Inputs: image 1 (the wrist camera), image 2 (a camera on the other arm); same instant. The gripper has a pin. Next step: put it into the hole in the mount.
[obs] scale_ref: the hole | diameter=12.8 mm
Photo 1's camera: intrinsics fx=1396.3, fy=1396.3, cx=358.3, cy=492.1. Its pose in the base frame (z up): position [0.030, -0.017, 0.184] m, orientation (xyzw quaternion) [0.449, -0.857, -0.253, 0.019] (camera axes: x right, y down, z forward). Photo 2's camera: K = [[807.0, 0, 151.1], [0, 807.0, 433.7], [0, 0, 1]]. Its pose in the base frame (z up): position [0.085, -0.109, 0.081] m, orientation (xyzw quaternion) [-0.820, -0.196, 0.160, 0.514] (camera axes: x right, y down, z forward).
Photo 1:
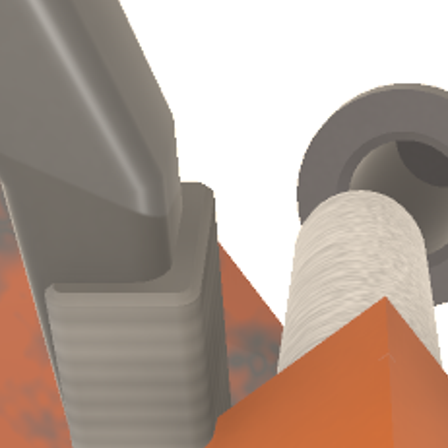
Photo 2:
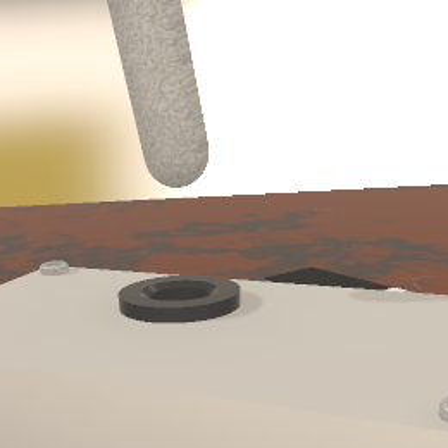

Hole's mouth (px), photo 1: (405, 202)
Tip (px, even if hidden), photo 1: (359, 239)
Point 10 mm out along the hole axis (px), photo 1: (388, 229)
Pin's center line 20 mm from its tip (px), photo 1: (360, 309)
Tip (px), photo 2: (183, 185)
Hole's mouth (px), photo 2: (179, 290)
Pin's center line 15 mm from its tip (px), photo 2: (165, 99)
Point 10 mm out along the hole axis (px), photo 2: (176, 238)
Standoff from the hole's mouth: 20 mm
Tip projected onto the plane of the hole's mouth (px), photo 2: (187, 291)
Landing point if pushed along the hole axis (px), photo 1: (396, 184)
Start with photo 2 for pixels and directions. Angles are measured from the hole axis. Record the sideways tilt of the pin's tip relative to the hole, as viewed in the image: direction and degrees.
Right, 10°
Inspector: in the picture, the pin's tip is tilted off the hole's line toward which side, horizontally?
Right
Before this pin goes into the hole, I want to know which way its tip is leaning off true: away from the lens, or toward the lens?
Away from the lens
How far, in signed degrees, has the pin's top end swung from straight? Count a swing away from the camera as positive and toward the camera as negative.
-6°
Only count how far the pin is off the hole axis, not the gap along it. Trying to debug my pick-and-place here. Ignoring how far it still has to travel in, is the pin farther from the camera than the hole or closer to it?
Closer
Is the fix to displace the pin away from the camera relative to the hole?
Yes
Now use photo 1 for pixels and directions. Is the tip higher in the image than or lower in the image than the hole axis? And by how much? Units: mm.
2 mm higher
